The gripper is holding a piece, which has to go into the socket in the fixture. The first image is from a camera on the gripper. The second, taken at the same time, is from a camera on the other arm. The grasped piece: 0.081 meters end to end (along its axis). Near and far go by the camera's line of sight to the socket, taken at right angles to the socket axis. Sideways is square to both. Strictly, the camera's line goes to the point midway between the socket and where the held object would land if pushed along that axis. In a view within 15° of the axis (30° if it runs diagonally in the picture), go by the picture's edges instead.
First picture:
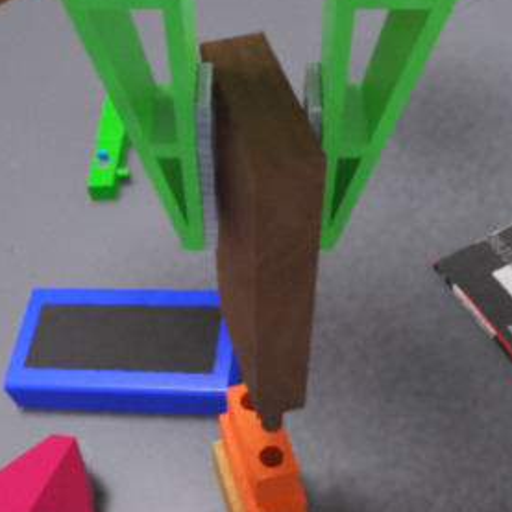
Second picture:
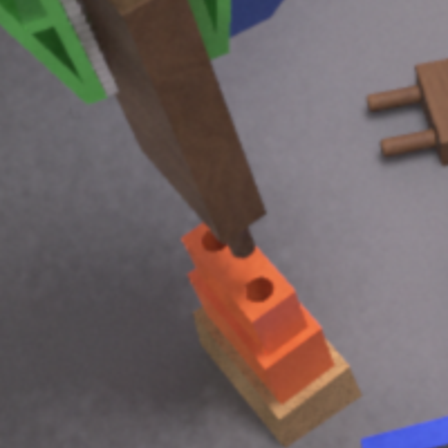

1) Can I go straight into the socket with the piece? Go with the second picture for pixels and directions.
Yes. It's lined up and straight, so push it straight in.

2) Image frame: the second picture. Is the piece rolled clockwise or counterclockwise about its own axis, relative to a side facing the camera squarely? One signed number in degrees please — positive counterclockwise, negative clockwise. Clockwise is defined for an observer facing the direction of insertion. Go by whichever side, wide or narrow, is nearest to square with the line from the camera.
15

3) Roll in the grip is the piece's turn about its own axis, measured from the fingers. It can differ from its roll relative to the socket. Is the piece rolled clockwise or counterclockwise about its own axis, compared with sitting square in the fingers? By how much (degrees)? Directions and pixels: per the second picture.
counterclockwise, 17°
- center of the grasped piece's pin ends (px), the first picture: x=260, y=394
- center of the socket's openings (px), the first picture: x=261, y=427
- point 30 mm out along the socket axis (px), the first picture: x=261, y=360
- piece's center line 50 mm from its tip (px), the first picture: x=260, y=246
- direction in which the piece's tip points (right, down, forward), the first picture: [0.00, 0.53, 0.85]
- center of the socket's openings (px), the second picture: x=237, y=263
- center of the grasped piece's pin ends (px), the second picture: x=220, y=223
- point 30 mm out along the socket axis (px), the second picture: x=203, y=185
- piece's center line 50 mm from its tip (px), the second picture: x=155, y=69
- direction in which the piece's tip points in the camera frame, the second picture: [0.06, 0.58, 0.82]
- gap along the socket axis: 15.7 mm
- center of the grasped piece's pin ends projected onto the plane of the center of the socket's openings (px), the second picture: x=238, y=263
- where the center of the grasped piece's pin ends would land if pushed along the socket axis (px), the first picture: x=260, y=428
